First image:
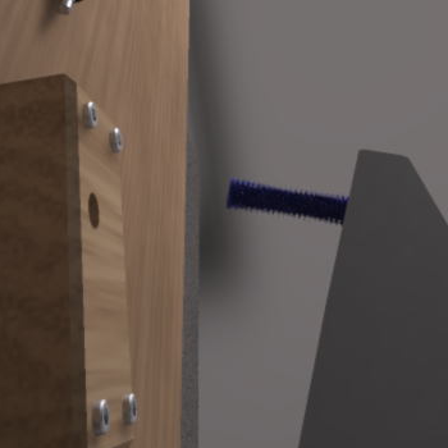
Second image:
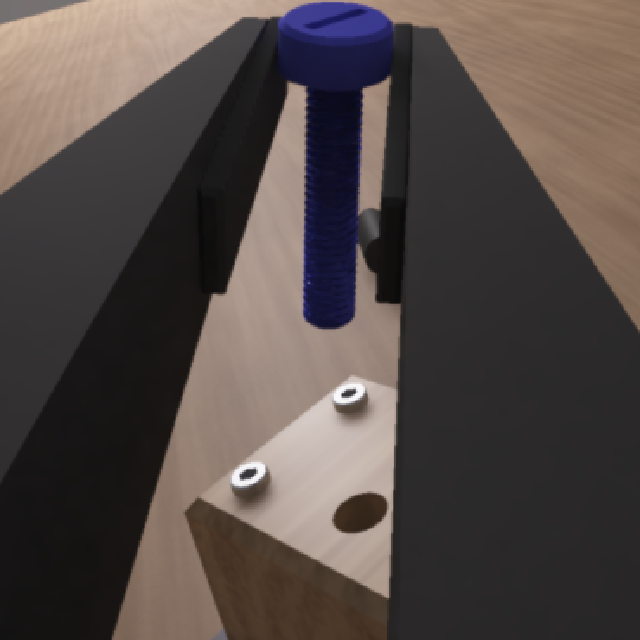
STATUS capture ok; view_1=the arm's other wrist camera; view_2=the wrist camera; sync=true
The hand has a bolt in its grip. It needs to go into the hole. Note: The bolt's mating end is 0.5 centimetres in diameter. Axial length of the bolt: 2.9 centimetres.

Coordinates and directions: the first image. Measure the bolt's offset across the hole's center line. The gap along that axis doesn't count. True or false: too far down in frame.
True
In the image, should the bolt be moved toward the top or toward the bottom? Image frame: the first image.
Top
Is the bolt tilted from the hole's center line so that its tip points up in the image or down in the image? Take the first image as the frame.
Up
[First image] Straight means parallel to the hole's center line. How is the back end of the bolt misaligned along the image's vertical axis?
Tilted down
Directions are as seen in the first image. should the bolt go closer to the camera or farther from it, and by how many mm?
closer to the camera, 2 mm
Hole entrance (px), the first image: [93, 211]
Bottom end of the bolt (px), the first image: [229, 193]
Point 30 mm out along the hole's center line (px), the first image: [289, 175]
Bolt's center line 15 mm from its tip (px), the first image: [323, 207]
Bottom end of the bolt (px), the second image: [328, 314]
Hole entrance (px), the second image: [360, 512]
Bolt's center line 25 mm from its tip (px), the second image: [335, 67]
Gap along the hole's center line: 20 mm
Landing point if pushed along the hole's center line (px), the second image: [381, 497]
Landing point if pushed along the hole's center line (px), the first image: [98, 217]
